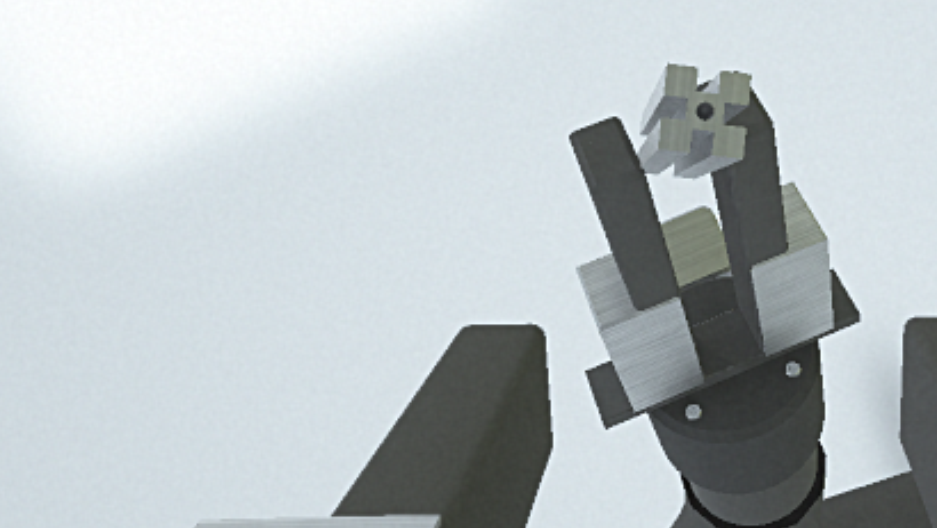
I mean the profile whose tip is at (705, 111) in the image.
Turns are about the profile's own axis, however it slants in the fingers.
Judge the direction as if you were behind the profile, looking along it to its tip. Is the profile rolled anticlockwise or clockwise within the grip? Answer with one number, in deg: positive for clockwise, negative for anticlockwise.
-28
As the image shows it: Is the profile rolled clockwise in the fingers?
yes
